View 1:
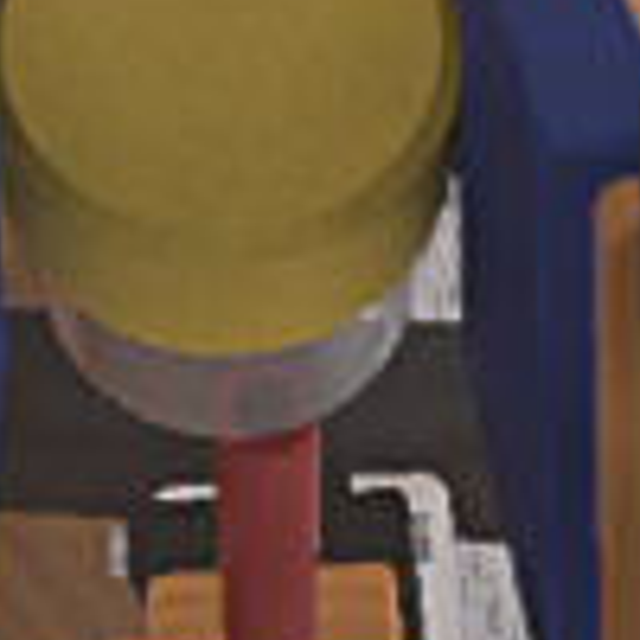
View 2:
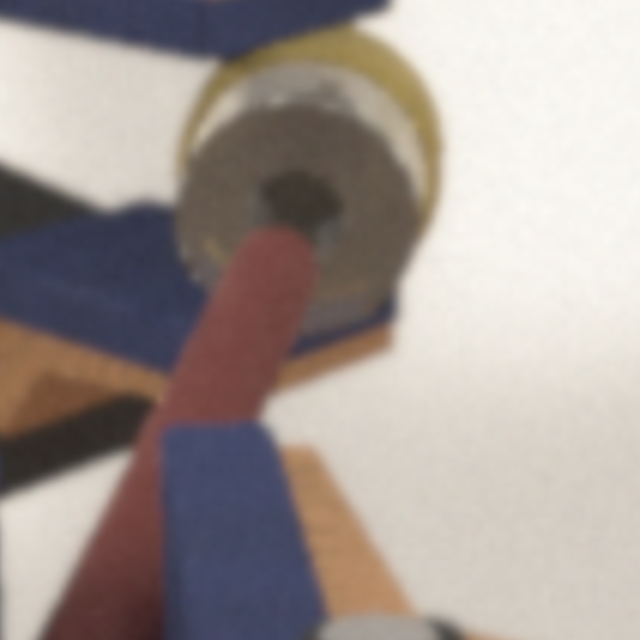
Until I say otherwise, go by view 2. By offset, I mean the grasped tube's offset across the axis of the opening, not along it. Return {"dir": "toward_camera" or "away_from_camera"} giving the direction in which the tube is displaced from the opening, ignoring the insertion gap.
{"dir": "toward_camera"}
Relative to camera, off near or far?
Near
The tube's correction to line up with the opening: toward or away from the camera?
Away
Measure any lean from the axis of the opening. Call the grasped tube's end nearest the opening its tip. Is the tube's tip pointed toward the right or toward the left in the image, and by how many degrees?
Toward the right, 3°
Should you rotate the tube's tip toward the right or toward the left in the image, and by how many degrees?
Toward the left, 3°
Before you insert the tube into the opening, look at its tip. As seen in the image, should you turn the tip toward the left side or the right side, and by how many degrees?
The left side, 3 degrees
